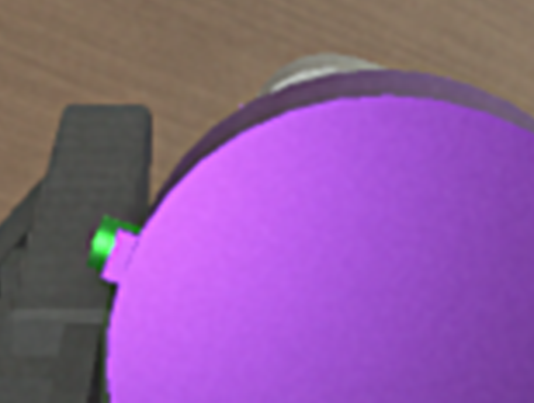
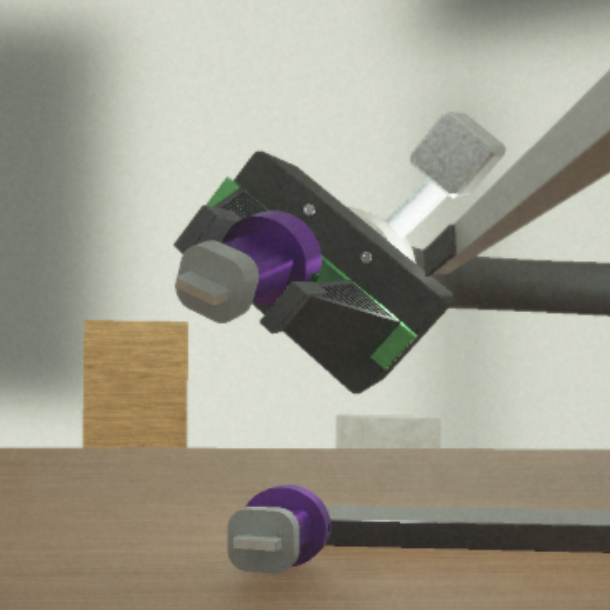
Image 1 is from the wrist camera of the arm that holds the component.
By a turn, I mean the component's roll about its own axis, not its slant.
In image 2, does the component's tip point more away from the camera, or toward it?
toward

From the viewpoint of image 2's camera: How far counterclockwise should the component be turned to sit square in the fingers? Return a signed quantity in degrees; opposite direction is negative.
-18

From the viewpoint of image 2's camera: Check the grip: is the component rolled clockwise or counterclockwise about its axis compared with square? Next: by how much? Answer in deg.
counterclockwise, 18°

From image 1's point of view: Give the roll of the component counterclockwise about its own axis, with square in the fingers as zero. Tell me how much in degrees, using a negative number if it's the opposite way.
-18
